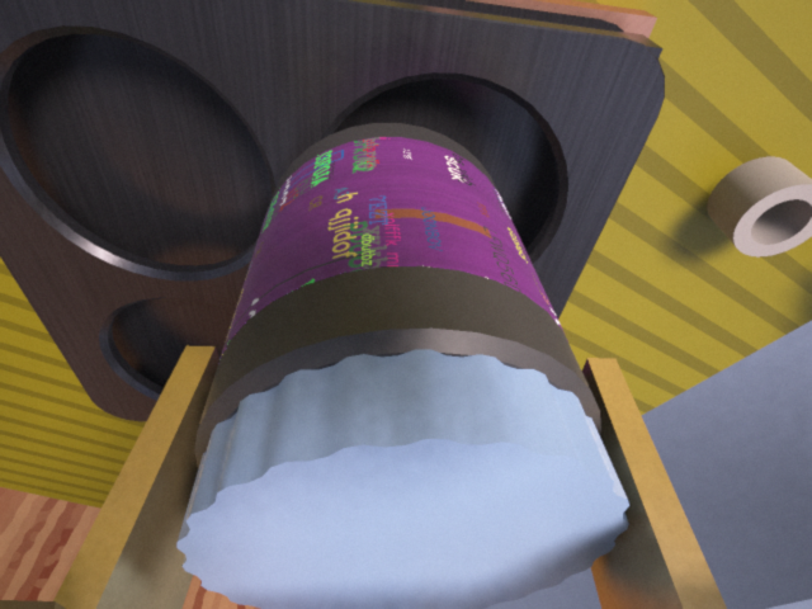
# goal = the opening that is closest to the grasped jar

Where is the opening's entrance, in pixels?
(435, 210)

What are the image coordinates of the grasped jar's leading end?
(387, 236)

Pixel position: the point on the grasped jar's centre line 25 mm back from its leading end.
(391, 292)

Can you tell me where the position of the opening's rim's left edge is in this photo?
(314, 209)

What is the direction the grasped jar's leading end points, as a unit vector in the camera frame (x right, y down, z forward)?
[-0.07, -0.66, 0.75]

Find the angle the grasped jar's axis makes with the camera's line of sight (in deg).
33.1

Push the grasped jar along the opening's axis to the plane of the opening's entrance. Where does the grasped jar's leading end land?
(387, 228)

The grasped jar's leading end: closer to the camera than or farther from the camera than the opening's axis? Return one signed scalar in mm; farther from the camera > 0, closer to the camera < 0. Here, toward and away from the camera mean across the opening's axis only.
6.2

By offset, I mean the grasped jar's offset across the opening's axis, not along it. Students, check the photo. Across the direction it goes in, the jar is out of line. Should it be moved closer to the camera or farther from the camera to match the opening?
Closer

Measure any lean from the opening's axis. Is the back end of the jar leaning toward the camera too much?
Yes

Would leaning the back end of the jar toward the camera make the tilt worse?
Yes

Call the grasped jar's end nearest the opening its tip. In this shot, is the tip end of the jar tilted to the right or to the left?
It's tilted to the left.

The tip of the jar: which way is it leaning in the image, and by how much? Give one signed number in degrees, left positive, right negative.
4.9°

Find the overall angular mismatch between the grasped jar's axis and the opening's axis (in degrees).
5.3
